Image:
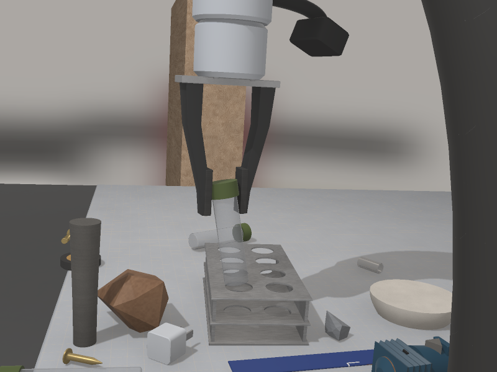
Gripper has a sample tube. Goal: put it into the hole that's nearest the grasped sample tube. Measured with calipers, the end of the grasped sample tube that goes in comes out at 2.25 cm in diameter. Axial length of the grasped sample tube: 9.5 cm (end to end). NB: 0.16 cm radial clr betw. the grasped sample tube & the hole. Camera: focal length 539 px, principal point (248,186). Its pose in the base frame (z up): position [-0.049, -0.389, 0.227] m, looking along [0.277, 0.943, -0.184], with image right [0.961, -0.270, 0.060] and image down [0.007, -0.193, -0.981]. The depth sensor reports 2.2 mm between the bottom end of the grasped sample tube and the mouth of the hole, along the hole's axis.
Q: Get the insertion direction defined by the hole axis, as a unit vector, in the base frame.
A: [0.00, 0.00, -1.00]
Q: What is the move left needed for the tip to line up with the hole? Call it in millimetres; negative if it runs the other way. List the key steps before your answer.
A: Tip at (236,282), hole at (238,286)
Gap along the axis ≈ 2.2 mm
Pushed straight in, it lands at (236,284)
Its miss has a component of 2.5 px left
Scale that way ≈ 1.09 px/mm
Offset = 2.5 / 1.09 = 2.3 mm
Answer: -2.3
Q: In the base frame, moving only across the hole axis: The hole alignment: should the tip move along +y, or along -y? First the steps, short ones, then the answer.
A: Move right ≈ 2.3 mm, along [0.96, -0.27, 0.00]
Move to the far side ≈ -4.6 mm, along [0.27, 0.96, 0.00]
y: 2.3 × -0.27 + -4.6 × 0.96 = -5.0 mm
Answer: -y
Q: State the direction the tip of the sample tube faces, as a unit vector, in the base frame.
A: [0.17, -0.09, -0.98]
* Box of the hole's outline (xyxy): [225, 281, 252, 292]
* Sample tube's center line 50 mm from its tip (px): (229,230)
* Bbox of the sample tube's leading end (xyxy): [225, 278, 247, 286]
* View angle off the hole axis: 69°
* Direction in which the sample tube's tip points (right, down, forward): [0.13, 0.98, 0.14]
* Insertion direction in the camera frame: [-0.06, 0.98, 0.18]
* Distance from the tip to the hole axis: 5.1 mm
